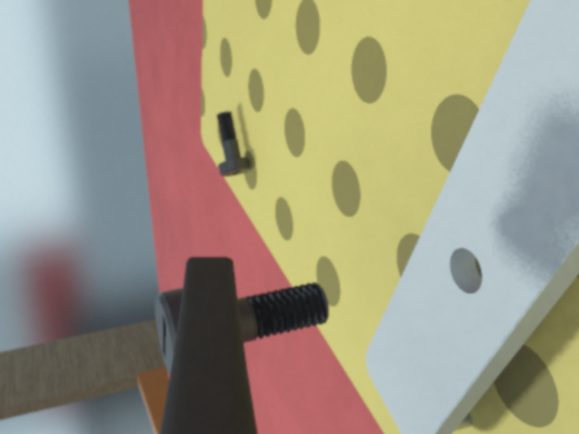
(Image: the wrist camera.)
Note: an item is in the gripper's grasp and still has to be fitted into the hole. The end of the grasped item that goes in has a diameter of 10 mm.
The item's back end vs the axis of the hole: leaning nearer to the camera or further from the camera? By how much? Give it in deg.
0 degrees
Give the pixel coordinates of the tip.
(319, 302)
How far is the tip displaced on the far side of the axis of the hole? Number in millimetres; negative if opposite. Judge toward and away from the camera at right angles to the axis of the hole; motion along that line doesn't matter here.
-0.7
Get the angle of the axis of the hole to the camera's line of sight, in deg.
53
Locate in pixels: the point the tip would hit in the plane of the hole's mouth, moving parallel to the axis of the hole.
(467, 270)
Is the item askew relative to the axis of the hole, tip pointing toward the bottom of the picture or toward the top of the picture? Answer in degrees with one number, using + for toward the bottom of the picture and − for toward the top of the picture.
0
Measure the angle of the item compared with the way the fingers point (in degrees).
72
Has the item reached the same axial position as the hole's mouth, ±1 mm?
no
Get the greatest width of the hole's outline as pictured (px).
48
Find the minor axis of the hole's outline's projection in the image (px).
30
